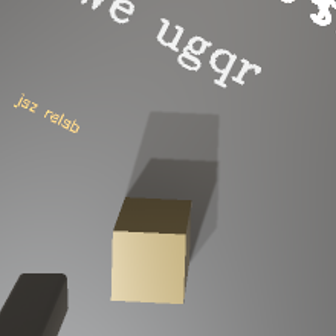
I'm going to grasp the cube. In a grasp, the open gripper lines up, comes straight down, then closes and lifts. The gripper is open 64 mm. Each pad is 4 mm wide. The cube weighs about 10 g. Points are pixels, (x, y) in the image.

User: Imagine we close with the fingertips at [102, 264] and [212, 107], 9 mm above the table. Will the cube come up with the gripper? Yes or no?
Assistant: No
